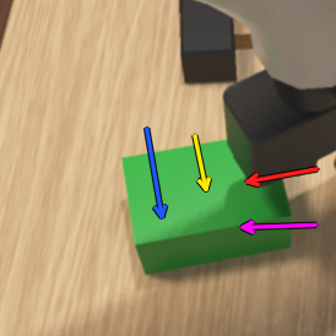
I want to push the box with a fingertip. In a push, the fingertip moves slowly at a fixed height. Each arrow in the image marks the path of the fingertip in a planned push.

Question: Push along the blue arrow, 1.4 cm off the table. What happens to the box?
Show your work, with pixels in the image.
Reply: The push goes from (146, 128) to (161, 216).
In the image, it goes mostly down.
The center of mass is at (207, 203). Projected to the push's height, it's at (209, 212).
The push's line passes left of the center of mass.
Pushing down, left of the center of mass, turns it counterclockwise.
Answer: It slides, and turns counterclockwise by about 30° (seen from above).
